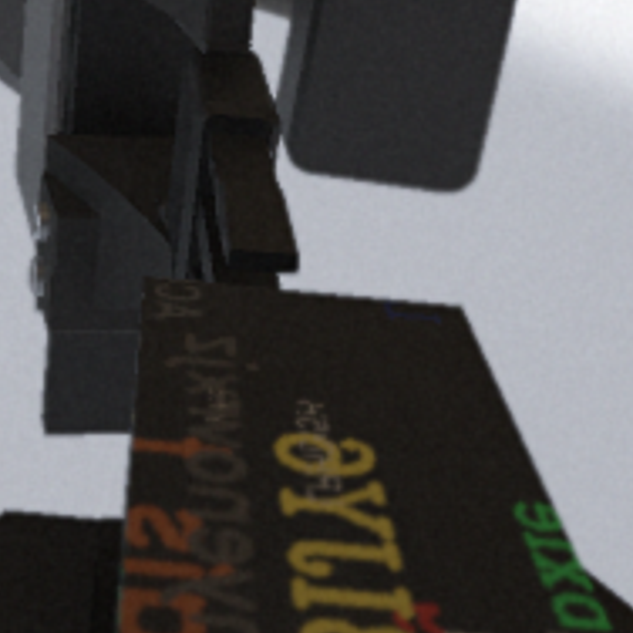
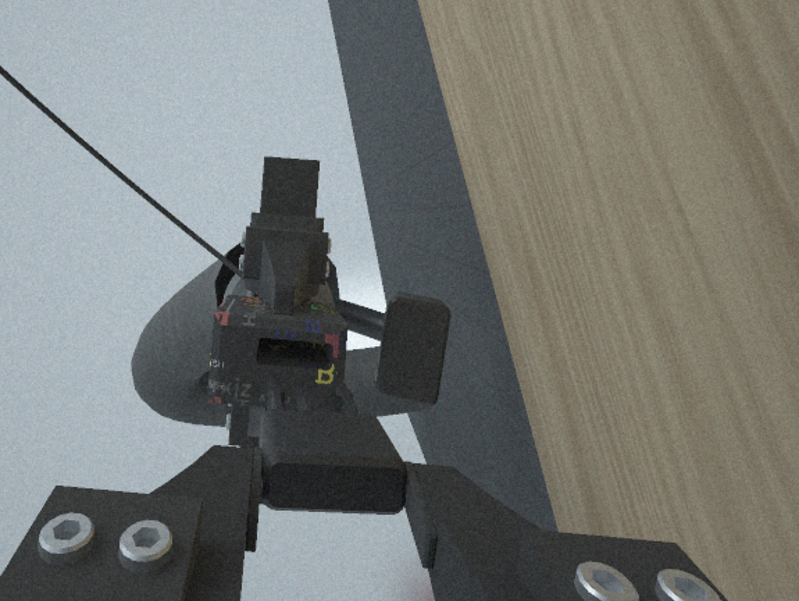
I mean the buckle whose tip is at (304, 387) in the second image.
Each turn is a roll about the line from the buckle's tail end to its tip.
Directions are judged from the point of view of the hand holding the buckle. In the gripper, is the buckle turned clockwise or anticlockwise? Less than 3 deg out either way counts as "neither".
neither
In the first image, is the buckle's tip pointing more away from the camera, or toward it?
toward
